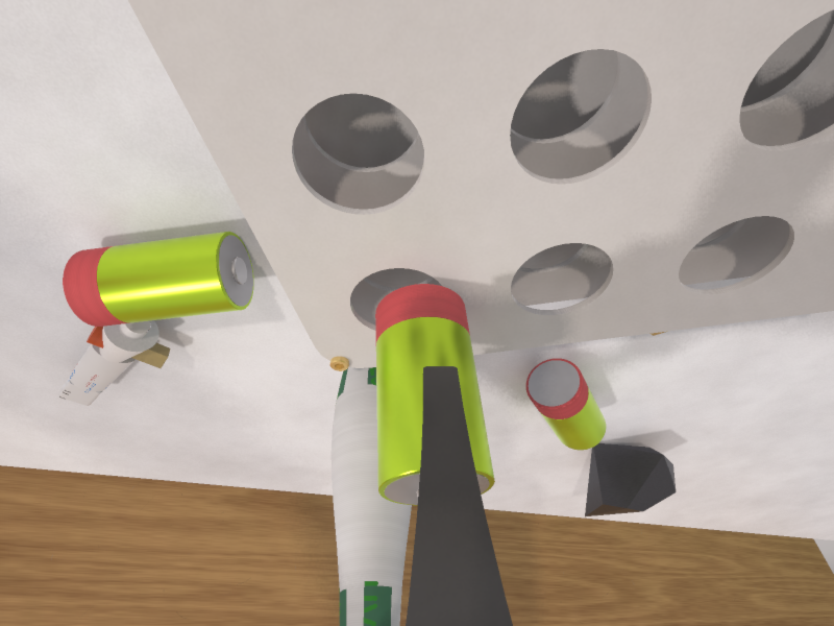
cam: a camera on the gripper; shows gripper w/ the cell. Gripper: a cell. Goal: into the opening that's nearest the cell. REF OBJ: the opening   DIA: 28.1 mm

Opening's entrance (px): [398, 303]
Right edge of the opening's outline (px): [447, 302]
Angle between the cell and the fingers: 7°
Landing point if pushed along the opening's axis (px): [420, 308]
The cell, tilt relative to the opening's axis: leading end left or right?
Left
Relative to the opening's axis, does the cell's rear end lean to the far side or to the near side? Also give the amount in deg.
Far side, 3°
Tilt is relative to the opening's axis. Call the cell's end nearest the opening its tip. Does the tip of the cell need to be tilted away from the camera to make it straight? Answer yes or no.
yes
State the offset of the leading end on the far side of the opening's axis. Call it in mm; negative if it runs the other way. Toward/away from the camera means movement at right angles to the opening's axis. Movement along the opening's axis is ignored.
2.1
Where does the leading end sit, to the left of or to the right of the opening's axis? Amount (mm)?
Right, 6.1 mm
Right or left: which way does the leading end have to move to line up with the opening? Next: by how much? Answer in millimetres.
Left, 6.1 mm
